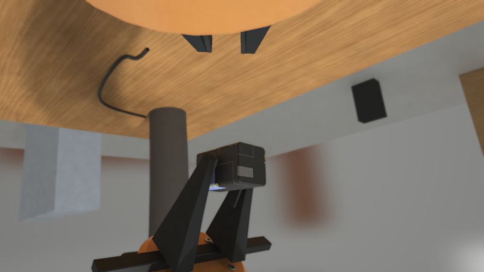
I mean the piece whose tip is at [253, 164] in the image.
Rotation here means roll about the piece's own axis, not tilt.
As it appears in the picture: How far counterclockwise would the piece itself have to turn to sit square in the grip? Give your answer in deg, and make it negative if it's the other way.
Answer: 4
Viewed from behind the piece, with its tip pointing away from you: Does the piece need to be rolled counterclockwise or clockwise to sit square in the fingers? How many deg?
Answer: Clockwise, 4°
